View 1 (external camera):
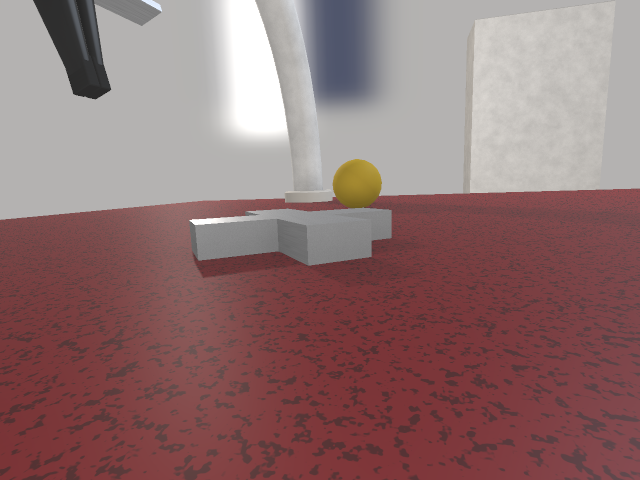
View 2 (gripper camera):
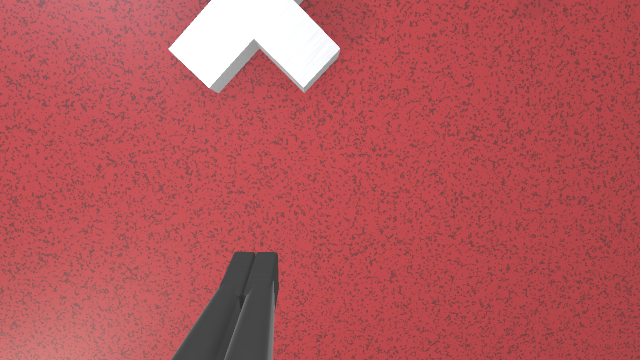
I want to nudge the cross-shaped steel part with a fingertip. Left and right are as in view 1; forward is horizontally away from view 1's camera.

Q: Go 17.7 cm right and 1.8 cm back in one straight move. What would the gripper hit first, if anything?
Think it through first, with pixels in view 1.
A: Path of the gripper's tip: [92, 92] to [415, 70]
Height above the table: 8.6 cm to 8.6 cm
Nothing is in the way.
Answer: Nothing
